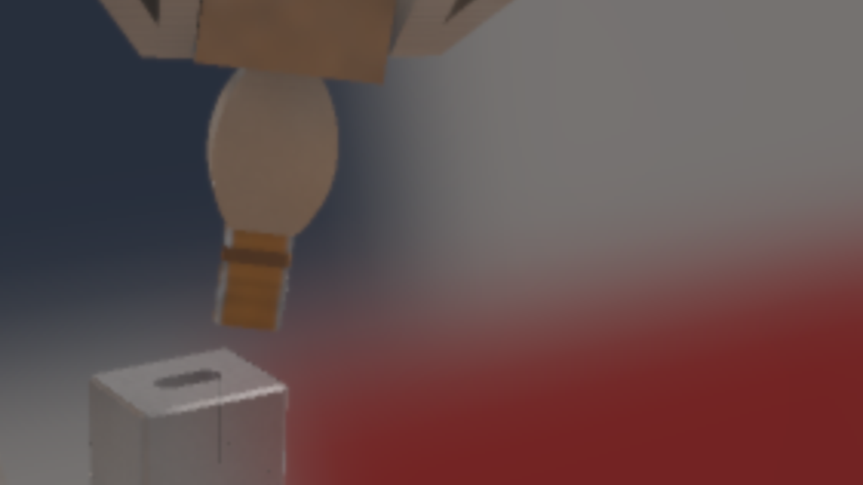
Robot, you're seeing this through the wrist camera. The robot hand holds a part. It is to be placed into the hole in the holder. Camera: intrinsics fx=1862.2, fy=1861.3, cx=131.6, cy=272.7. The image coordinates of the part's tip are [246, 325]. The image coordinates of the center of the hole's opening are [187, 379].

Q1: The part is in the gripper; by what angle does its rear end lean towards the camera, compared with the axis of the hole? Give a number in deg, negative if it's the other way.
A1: -4
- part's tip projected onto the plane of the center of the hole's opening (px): [245, 406]

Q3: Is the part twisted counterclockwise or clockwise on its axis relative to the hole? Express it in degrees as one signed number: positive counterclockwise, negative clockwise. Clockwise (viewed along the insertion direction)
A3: -27

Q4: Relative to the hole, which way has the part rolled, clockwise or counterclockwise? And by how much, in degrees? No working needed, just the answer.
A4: clockwise, 27°
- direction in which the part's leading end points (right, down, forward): [-0.12, 0.96, 0.26]

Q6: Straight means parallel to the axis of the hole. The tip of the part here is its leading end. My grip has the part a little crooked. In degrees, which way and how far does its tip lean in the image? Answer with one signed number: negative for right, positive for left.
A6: 7°

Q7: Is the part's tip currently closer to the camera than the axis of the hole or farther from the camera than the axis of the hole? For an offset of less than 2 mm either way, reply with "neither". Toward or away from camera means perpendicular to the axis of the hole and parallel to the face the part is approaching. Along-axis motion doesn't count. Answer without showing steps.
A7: closer

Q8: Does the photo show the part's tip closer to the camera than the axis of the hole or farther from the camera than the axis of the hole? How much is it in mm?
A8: closer, 6.2 mm
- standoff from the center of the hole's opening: 7.5 mm

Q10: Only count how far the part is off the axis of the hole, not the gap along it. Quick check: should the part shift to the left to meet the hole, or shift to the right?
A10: It should shift to the left.

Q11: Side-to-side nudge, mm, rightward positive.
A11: -5.2 mm
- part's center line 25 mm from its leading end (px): [287, 36]
